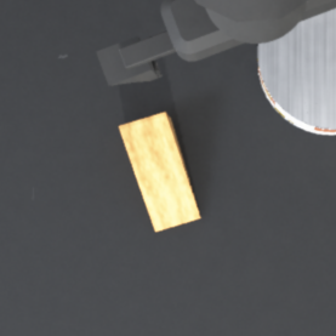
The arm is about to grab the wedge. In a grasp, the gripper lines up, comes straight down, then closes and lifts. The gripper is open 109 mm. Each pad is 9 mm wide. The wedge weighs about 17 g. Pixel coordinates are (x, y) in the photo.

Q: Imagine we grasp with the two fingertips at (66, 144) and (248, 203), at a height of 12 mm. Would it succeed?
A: No
